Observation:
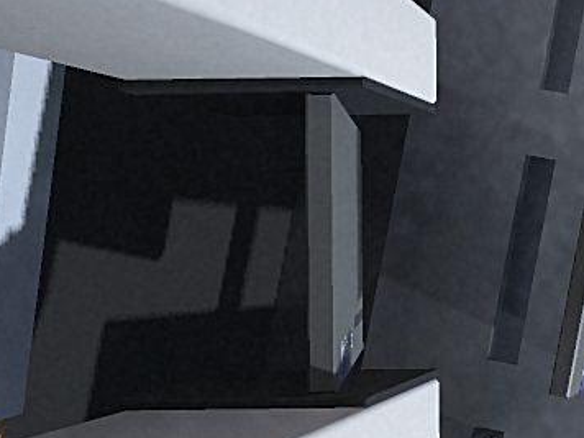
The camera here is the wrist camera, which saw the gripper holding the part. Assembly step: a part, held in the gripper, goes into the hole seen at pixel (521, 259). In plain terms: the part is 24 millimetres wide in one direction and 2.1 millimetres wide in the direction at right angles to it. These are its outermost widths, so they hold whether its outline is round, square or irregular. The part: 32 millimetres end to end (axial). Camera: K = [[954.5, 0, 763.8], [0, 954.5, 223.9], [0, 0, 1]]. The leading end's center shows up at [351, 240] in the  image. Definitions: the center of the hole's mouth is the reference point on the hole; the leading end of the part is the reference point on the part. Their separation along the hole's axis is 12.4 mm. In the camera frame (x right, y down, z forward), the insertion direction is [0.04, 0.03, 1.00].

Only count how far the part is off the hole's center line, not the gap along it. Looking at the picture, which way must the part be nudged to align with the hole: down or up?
Down
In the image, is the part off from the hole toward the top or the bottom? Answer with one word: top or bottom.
top
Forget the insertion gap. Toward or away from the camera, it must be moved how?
Toward the camera
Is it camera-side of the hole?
No.
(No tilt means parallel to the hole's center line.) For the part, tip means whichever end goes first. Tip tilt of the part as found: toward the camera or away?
As found, the tip is tilted 22° away from the camera.
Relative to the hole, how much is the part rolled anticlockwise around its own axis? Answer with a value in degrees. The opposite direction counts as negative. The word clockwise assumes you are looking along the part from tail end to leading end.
+11
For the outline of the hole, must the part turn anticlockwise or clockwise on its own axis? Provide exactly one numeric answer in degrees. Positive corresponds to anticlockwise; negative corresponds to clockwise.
-11
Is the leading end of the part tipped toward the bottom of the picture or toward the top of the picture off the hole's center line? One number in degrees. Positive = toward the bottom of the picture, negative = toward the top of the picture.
-1
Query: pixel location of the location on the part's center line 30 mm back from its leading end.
[323, 242]
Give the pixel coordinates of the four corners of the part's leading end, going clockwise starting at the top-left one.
[340, 132], [361, 132], [363, 347], [342, 348]
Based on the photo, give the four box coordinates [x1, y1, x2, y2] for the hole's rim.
[486, 154, 555, 365]
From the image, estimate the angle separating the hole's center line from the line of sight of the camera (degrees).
17°
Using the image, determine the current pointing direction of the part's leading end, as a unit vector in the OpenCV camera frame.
[-0.33, 0.01, 0.94]
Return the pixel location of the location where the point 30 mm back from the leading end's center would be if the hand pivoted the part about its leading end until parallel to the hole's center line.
[173, 234]
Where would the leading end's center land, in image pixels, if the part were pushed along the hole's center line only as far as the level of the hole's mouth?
[399, 242]
